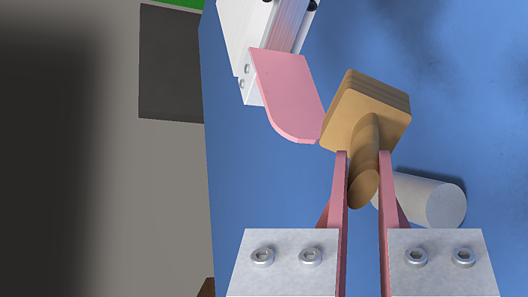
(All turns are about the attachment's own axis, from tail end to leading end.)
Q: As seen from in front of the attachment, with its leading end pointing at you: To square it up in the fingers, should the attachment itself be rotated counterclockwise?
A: no
